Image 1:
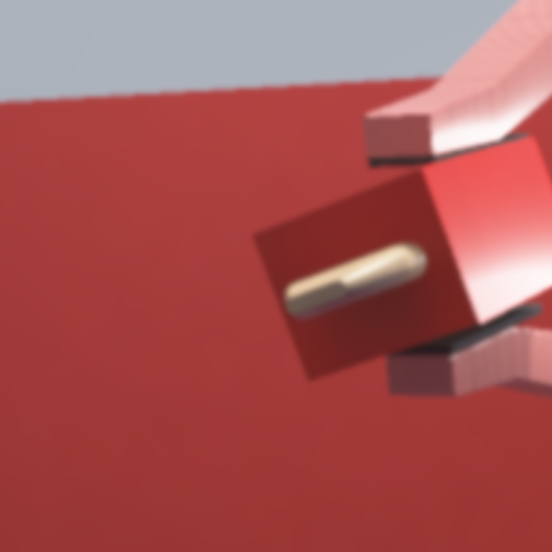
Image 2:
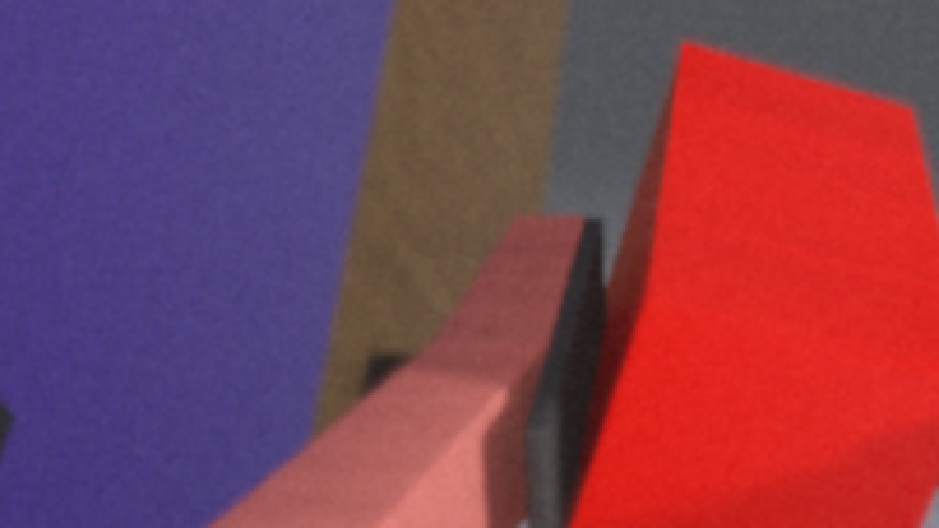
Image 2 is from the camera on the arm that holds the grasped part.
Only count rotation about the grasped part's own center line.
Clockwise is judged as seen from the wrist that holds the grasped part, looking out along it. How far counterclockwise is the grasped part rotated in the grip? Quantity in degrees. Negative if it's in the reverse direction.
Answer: -17

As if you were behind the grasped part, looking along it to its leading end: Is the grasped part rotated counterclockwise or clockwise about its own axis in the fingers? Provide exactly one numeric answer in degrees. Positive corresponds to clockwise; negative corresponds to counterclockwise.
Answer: 17

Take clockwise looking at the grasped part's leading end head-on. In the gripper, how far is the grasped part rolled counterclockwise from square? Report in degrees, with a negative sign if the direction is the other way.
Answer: 17
